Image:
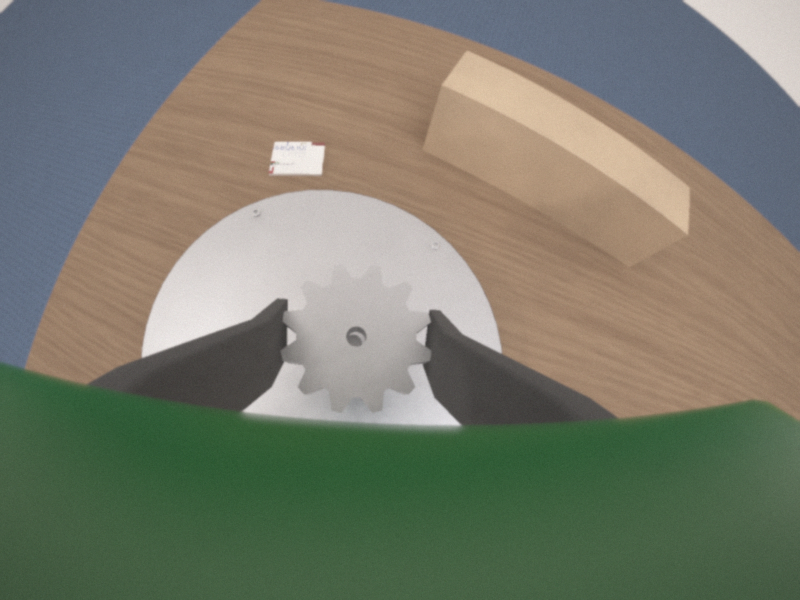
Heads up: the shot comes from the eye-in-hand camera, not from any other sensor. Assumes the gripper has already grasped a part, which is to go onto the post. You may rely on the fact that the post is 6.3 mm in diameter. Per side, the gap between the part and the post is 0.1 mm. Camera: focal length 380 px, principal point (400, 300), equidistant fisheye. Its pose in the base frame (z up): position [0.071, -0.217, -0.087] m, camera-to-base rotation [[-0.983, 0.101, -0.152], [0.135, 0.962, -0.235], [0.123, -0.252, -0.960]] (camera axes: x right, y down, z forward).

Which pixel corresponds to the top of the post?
(353, 343)
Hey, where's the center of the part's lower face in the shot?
(356, 341)
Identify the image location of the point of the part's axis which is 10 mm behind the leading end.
(356, 336)
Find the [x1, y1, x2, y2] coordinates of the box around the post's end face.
[344, 334, 362, 351]
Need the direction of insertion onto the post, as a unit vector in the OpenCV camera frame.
[-0.12, 0.25, 0.96]
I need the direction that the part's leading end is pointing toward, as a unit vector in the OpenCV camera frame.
[-0.12, 0.25, 0.96]
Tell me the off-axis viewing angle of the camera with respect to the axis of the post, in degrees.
8.1°
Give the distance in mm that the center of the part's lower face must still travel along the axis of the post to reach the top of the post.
Unclear from nearly end-on: roughly 0 to 12 mm. A look from the side would help.
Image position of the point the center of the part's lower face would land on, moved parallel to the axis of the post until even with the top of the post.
(355, 343)
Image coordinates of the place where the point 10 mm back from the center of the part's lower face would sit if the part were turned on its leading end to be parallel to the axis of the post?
(356, 336)
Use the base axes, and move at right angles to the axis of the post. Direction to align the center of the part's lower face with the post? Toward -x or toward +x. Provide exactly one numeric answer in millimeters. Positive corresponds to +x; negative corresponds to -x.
0.9
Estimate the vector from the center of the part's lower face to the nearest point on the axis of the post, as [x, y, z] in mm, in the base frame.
[0.9, -0.3, 0.0]
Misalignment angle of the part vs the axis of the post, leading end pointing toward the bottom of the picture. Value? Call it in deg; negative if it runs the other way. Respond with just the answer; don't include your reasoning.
0.0
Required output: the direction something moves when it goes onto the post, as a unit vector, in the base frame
[0.00, 0.00, -1.00]
